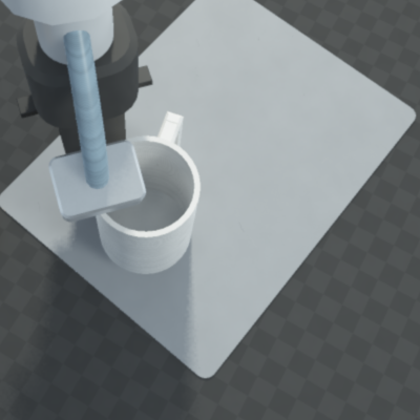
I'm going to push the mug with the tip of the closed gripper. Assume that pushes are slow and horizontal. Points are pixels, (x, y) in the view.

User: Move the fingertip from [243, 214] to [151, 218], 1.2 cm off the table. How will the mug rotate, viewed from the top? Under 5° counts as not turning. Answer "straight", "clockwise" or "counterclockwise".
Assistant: straight
